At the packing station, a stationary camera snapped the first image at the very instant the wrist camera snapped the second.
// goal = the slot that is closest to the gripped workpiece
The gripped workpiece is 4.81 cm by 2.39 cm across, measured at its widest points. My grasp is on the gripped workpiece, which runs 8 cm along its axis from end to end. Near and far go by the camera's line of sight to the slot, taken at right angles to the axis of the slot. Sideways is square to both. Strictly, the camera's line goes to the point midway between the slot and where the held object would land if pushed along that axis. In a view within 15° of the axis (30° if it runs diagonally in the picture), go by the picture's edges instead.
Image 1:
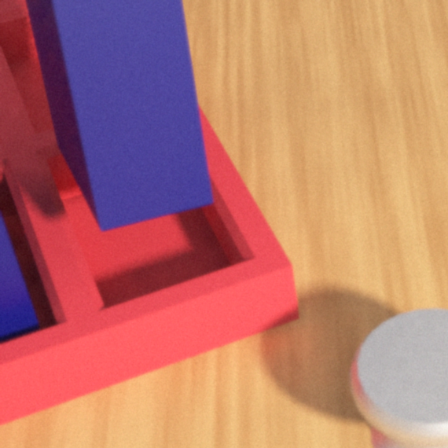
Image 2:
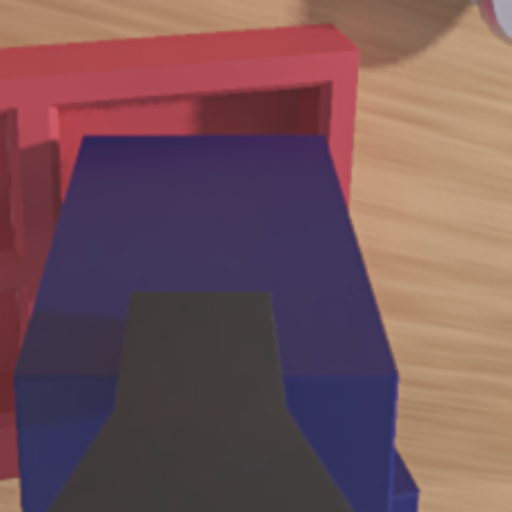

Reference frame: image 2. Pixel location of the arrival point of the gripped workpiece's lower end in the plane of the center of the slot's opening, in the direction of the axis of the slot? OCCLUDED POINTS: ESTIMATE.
[194, 169]
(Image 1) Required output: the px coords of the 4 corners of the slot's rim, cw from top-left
[43, 152], [168, 115], [244, 255], [103, 302]
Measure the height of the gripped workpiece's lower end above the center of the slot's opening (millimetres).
8
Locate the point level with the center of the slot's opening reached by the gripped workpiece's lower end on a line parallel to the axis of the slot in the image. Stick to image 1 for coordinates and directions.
[137, 201]
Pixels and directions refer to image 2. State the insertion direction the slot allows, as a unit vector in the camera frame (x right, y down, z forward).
[-0.23, -0.34, 0.91]
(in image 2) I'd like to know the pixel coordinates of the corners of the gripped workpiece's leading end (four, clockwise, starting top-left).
[86, 136], [322, 136], [318, 239], [89, 239]
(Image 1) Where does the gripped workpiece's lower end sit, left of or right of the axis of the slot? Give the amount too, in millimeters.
0 mm
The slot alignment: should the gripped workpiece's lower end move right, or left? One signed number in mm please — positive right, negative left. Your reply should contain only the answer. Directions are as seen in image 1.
0
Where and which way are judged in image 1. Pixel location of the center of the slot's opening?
[138, 201]
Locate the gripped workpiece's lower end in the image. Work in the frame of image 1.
[131, 174]
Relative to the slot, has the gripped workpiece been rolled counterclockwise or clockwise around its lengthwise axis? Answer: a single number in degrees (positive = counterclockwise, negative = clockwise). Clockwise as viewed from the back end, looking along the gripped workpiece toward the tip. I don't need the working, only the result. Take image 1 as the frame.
0
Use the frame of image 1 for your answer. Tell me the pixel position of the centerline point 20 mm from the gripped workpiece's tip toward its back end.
[115, 90]
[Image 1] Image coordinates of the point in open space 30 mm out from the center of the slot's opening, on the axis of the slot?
[112, 94]
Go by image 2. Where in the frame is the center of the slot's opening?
[194, 168]
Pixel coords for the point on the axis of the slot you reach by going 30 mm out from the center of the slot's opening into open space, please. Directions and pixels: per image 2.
[231, 245]
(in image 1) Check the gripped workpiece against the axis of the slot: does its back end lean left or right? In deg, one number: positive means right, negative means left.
+3
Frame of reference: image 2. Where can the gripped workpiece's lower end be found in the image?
[203, 188]
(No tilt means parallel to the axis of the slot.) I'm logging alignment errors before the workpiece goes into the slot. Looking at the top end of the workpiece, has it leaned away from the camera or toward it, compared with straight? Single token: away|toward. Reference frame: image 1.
away
